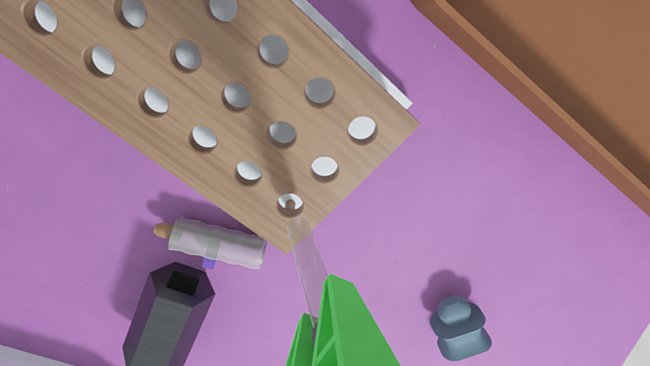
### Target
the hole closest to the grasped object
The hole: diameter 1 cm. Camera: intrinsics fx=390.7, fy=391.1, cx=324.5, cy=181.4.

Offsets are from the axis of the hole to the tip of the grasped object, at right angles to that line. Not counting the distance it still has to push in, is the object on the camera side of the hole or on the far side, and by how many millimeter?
On the far side, 1.8 mm.
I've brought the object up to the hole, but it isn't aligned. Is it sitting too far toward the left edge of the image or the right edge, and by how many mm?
The right edge, 4.0 mm
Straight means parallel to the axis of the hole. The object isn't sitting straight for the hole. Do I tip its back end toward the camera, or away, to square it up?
Away
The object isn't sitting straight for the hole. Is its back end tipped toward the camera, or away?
Toward
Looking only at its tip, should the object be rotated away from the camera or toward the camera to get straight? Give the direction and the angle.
Toward the camera, 7°
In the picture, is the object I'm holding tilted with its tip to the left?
Yes
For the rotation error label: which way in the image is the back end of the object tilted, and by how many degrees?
Right, 11°
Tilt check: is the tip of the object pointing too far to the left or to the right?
left
